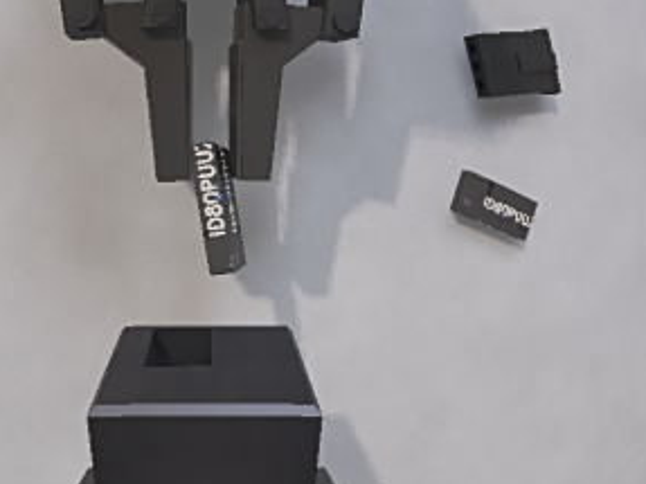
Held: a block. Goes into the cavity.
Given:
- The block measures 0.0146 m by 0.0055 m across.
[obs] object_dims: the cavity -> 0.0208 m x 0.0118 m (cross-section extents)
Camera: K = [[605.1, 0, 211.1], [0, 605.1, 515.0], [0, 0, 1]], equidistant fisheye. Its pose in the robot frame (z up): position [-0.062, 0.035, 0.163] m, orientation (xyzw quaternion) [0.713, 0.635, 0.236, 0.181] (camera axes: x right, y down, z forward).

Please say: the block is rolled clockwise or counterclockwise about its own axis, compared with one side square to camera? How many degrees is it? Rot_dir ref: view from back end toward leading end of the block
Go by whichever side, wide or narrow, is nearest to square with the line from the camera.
clockwise, 12°

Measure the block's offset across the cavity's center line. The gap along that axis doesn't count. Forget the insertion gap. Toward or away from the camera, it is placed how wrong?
Too far away from the camera

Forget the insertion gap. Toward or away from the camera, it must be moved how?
Toward the camera

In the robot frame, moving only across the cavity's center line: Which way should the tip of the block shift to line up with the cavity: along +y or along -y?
-y

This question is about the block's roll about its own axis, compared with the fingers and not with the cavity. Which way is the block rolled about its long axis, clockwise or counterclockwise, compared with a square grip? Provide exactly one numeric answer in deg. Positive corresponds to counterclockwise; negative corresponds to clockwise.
-20

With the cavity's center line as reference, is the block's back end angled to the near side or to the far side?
far side

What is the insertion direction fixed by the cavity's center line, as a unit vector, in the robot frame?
[1.00, -0.08, -0.03]

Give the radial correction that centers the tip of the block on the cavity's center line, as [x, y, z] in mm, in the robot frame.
[-0.1, -12.6, 26.3]

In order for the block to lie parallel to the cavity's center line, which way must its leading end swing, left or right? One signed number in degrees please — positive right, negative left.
-9

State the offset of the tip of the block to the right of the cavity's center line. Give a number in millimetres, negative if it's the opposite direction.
+10.0

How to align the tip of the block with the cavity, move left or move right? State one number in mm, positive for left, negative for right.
+10.0

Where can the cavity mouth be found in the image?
[180, 345]

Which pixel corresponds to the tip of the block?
[229, 270]

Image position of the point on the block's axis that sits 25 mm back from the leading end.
[211, 163]

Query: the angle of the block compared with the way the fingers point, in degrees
15°

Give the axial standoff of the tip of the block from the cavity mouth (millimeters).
8.2 mm

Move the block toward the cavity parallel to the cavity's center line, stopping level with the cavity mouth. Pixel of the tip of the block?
[228, 305]
